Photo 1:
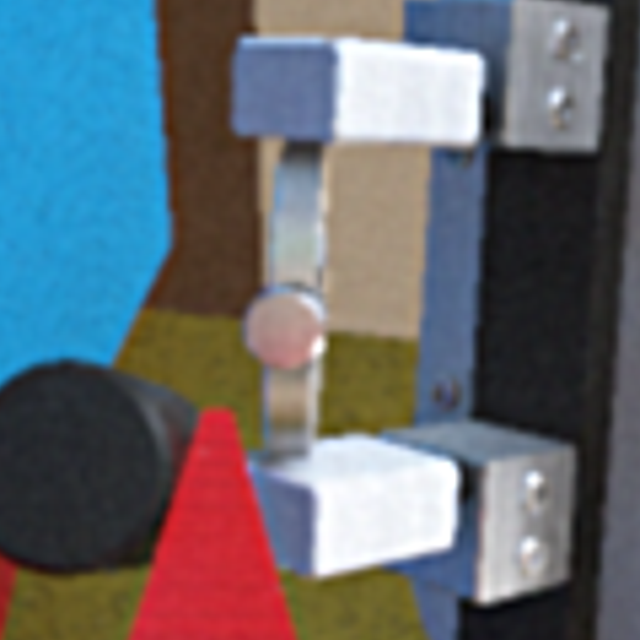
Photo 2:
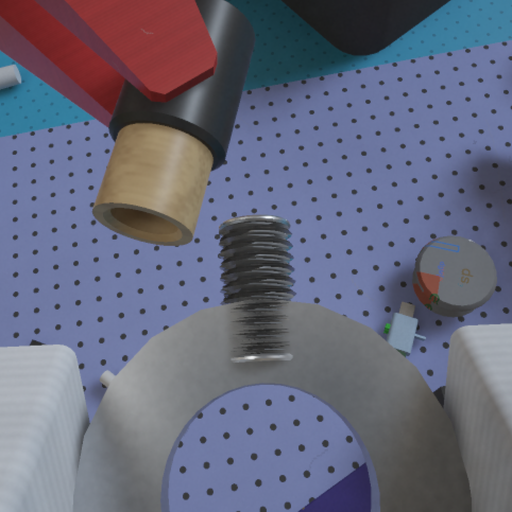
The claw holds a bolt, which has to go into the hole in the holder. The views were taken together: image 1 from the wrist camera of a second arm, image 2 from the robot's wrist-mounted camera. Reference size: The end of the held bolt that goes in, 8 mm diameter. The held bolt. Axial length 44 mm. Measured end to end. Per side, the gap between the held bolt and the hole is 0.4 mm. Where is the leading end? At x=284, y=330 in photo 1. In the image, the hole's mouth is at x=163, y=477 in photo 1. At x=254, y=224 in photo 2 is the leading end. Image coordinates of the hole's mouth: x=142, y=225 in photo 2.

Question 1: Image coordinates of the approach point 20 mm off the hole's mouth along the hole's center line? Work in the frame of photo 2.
x=94, y=386

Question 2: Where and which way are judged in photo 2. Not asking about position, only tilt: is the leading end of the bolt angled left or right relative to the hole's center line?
Left

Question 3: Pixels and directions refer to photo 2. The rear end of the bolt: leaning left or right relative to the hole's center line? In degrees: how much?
Right, 15°

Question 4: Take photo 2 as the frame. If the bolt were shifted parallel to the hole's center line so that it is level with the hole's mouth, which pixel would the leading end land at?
x=256, y=215

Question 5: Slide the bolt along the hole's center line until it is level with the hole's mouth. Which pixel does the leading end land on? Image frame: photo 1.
x=282, y=329

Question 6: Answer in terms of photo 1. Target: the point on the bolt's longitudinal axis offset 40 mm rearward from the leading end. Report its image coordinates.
x=304, y=285

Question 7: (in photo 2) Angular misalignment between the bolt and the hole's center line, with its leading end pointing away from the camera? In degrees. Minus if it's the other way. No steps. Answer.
-3

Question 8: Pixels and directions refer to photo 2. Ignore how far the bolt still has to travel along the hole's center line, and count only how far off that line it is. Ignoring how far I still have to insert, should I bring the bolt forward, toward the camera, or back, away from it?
I should bring it back.

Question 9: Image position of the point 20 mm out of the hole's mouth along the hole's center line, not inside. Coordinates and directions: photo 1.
x=206, y=482
